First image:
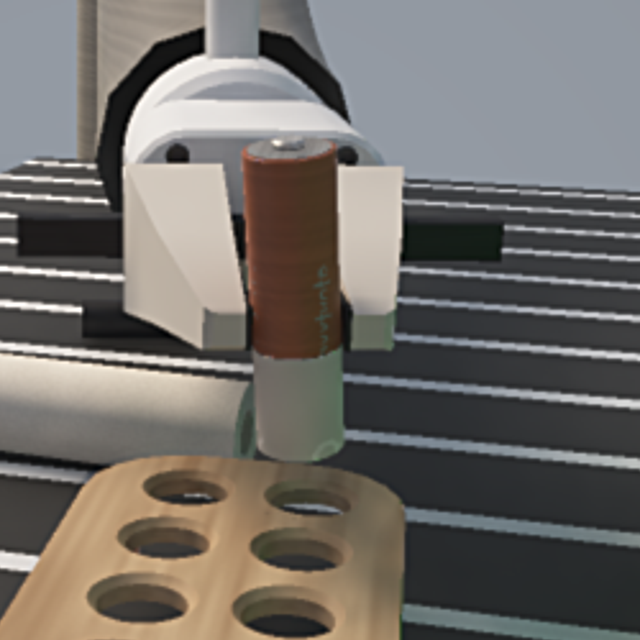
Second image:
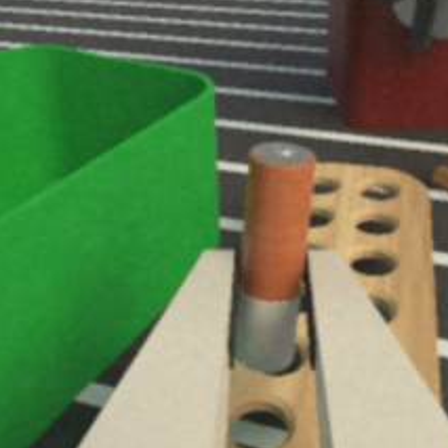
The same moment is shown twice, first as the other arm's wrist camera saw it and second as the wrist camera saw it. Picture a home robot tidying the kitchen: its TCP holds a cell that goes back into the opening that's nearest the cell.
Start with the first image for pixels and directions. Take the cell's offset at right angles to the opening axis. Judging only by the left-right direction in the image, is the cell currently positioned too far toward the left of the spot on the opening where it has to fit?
Yes
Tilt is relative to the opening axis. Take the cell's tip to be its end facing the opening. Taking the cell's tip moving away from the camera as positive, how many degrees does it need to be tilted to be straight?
-7°
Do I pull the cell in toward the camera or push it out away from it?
Push it out away from the camera, 1.7 mm.
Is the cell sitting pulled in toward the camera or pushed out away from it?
Pulled in toward the camera, 1.7 mm.
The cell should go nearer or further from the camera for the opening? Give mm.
Further, 1.7 mm.
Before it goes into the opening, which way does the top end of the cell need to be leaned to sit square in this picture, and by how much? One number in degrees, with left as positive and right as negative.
-5°
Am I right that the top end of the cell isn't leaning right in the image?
Yes
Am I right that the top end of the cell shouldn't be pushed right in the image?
No
